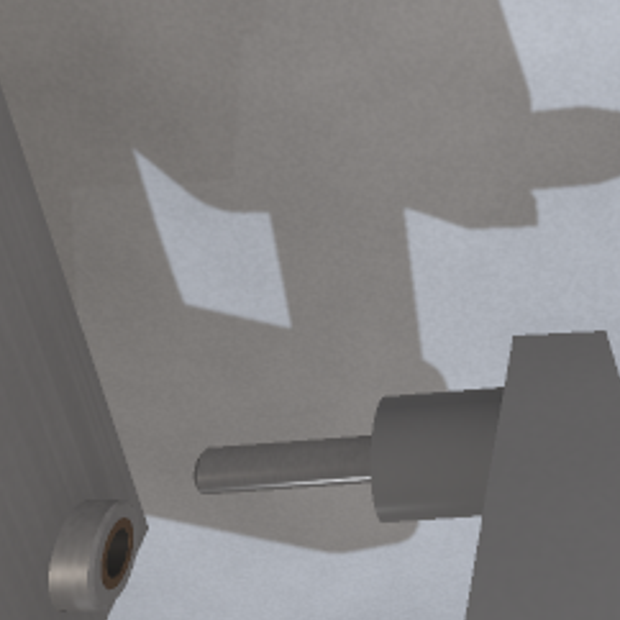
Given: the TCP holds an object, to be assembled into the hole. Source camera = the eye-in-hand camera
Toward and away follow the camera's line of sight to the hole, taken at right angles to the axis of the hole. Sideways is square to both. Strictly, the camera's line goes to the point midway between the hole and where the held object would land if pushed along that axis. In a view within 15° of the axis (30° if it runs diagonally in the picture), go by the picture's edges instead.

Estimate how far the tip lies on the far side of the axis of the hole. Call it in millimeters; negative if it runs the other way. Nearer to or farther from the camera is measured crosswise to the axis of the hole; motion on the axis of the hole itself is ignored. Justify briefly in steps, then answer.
Tip at [200, 471], hole at [117, 552]
Gap along the axis ≈ 10.9 mm
Pushed straight in, it lands at [89, 475]
Its miss has a component of 44.1 px nearer to the camera
Scale that way ≈ 5.04 px/mm
Offset = 44.1 / 5.04 = 8.8 mm
=> -8.8

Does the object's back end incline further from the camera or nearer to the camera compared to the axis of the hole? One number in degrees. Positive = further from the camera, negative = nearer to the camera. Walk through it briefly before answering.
If it were straight, the object would be seen about 68° from end-on
It's seen about 65° from end-on
Its back end leans 68 - 65 = 3° nearer to the camera, so its tip points further from the camera
=> -3

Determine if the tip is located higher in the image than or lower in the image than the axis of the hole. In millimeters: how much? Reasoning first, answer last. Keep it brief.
Tip at [200, 471], hole at [117, 552]
Gap along the axis ≈ 10.9 mm
Pushed straight in, it lands at [89, 475]
Its miss has a component of 80.8 px toward the top of the picture
Scale that way ≈ 12.08 px/mm
Offset = 80.8 / 12.08 = 6.7 mm
=> 6.7 mm higher

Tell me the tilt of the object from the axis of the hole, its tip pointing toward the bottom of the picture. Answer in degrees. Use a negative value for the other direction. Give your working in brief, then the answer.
Tip at [200, 471]
20 mm back along its center line: [405, 456]
If it were straight, that would be at [407, 464]
The difference has a component of 8.2 px toward the top of the picture
At about 12.02 px/mm, that's 8.2 / 12.02 = 0.7 mm
Its back end leans asin(0.7 / 20) = 2° that way, so its tip points toward the bottom of the picture
=> 2
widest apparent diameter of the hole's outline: 51 px
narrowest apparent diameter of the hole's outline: 19 px
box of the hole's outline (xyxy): [106, 528, 128, 578]
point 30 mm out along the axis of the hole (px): [411, 544]
